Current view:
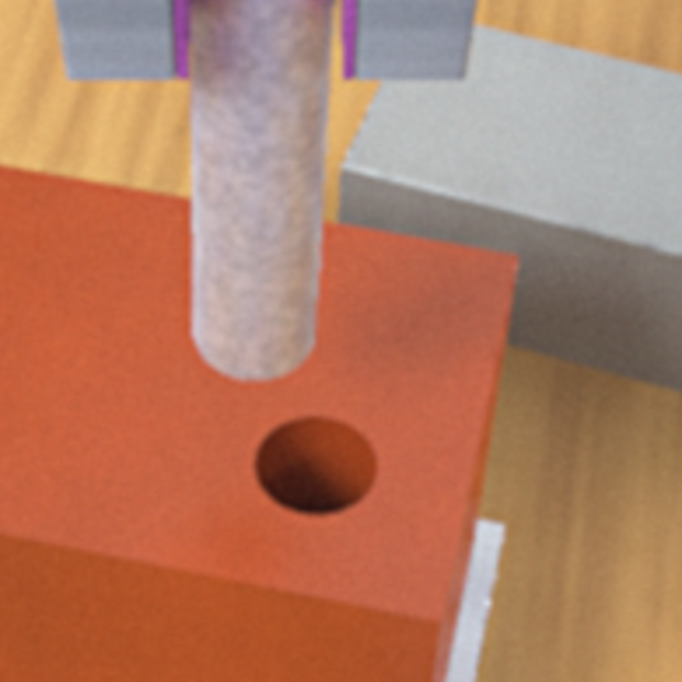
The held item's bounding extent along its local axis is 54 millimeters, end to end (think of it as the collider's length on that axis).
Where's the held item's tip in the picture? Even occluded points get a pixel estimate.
(255, 332)
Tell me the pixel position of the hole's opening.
(315, 465)
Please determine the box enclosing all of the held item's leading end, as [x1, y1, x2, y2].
[195, 286, 314, 379]
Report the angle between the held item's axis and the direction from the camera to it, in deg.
38
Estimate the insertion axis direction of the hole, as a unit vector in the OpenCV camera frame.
[-0.01, 0.63, 0.78]
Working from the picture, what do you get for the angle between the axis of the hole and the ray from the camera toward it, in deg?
37
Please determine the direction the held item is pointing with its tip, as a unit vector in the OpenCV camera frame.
[-0.02, 0.60, 0.80]
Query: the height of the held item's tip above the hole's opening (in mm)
14.8
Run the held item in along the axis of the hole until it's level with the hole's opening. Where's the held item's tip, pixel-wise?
(254, 456)
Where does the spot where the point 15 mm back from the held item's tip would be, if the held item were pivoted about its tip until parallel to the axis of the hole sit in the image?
(255, 184)
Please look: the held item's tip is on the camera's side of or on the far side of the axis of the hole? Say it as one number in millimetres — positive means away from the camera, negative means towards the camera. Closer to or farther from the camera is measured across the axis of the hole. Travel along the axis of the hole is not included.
+0.7
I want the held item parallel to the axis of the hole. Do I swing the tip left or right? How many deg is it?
1 degree right
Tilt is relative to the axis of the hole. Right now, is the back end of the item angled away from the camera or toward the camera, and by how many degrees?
Toward the camera, 2 degrees
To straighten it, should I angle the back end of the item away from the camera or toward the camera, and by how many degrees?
Away from the camera, 2 degrees
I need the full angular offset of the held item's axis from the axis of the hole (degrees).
2
